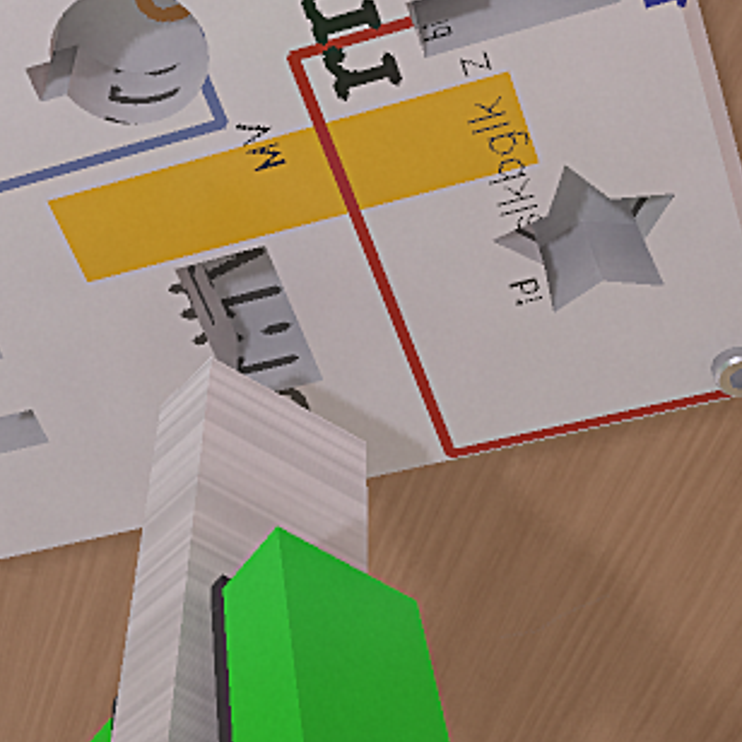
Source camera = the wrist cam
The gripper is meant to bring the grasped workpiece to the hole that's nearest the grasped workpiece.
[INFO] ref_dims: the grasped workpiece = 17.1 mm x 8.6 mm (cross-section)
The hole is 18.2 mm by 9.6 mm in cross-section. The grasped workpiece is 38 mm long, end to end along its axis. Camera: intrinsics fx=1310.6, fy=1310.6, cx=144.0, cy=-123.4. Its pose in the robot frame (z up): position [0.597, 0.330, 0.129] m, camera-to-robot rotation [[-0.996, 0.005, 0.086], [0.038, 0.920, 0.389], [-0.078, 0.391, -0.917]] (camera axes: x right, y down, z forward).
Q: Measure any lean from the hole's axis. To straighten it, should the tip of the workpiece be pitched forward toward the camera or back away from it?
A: The tip should be pitched back away from the camera.
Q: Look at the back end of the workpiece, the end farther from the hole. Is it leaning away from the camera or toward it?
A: Away
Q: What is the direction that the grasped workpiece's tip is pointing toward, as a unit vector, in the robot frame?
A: [-0.06, -0.11, -0.99]
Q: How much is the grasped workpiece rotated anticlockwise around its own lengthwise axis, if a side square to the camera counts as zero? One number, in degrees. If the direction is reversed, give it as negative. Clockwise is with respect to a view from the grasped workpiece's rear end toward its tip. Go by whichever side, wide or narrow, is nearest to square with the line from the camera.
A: -32
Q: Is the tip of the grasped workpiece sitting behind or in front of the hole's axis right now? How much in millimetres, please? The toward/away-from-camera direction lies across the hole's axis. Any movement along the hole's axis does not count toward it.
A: 0.5 mm in front
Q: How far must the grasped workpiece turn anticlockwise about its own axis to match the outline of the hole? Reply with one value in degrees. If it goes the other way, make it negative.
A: -36
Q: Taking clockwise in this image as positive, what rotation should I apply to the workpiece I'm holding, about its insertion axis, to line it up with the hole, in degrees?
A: +36°
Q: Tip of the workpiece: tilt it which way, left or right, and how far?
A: 4° to the left
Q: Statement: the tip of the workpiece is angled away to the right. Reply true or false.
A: true
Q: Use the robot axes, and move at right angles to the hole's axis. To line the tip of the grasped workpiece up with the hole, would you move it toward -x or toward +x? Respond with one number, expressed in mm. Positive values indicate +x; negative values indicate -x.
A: +1.2
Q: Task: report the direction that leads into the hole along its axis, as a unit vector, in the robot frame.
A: [0.00, 0.00, -1.00]
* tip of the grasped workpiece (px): [262, 423]
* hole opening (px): [250, 325]
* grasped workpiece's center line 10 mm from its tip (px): [256, 521]
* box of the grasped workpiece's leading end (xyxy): [160, 356, 366, 486]
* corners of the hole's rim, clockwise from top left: [174, 269], [265, 245], [323, 380], [236, 401]
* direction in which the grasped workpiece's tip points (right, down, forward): [0.13, -0.49, 0.86]
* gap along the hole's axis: 13.4 mm
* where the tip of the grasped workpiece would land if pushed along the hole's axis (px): [262, 322]
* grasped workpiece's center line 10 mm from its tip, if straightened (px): [263, 513]
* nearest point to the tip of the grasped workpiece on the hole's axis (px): [249, 426]
